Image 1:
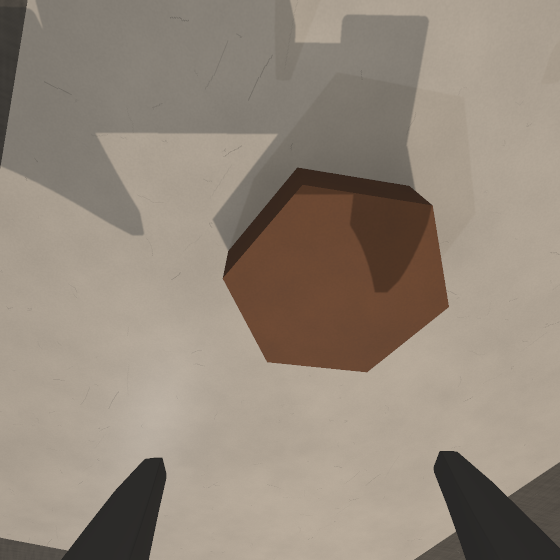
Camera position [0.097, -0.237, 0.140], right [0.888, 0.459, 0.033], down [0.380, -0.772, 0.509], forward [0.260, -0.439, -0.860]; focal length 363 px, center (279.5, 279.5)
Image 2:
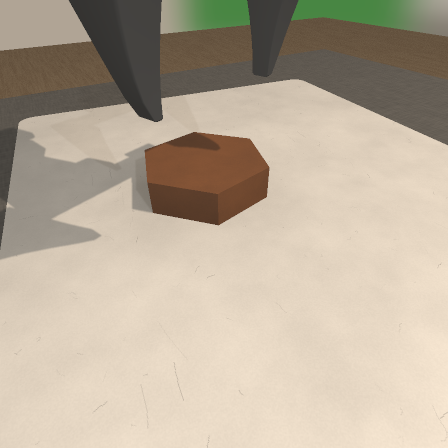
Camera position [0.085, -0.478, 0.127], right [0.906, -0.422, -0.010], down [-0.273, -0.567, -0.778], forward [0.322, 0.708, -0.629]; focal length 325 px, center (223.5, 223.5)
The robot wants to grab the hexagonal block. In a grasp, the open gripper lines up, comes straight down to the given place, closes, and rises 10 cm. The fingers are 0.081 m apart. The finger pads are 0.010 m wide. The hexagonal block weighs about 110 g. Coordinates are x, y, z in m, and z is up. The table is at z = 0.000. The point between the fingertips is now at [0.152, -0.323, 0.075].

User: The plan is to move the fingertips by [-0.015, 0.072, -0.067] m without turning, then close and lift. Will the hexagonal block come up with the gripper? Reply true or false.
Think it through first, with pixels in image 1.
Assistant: Open fingertips: [233, 164] and [458, 165]
Their height above the table: 0.008 m
Way in: clear.
The fingers overlap it by 0.015 m from their tips.
They only catch its edge, so the first finger pushes it aside.
Answer: false
